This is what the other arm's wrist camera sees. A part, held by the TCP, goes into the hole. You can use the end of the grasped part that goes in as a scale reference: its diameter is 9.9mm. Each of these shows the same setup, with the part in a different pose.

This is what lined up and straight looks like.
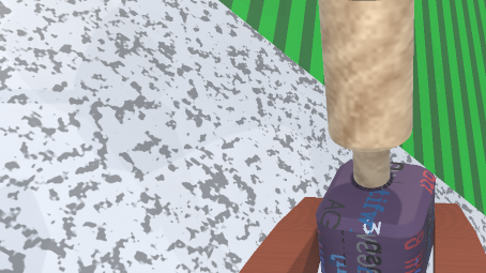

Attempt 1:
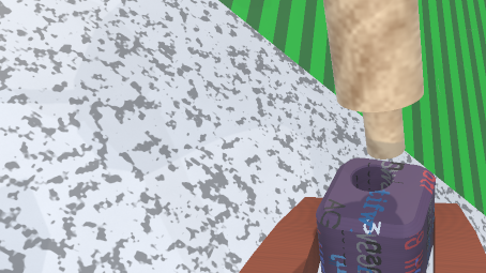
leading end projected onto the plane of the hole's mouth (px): (386, 183)

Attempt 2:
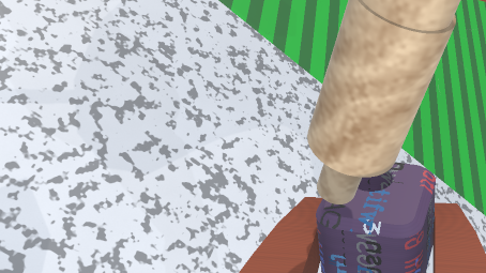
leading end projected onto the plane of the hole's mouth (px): (336, 206)

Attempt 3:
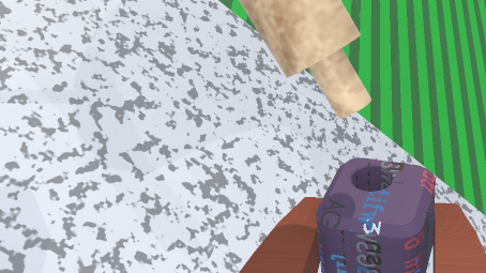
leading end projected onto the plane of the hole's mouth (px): (358, 170)

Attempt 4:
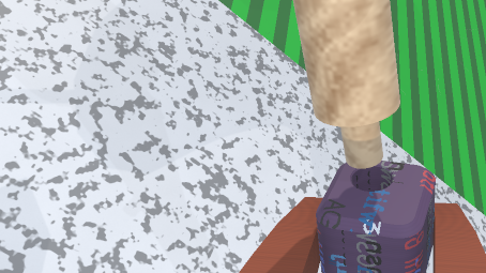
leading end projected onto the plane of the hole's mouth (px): (365, 182)

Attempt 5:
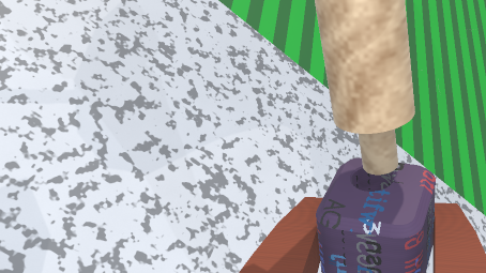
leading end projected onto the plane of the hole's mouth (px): (380, 169)

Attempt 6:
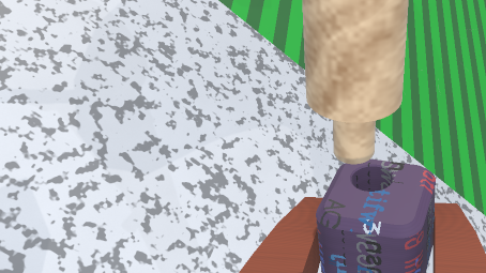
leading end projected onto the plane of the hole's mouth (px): (356, 204)

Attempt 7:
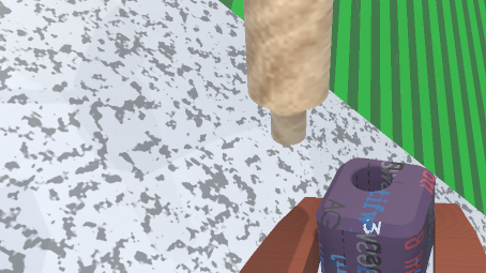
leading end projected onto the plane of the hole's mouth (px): (290, 147)
